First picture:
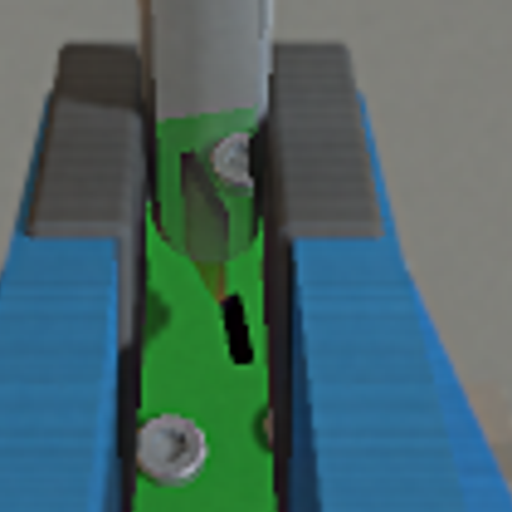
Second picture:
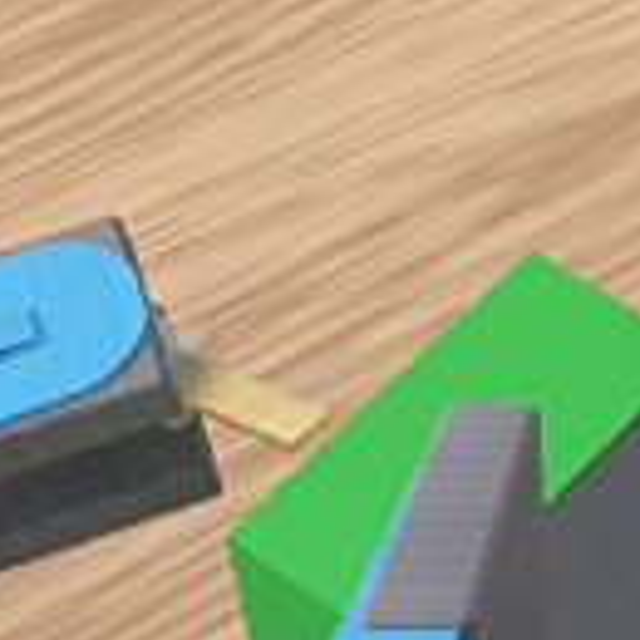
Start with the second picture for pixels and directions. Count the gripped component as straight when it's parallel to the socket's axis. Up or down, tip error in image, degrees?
Up 10°

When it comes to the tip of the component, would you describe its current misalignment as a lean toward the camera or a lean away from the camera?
Away

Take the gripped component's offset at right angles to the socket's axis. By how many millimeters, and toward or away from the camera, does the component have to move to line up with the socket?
2.1 mm toward the camera.

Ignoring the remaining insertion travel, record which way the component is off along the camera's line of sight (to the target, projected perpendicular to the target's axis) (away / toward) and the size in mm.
Away, 2.1 mm
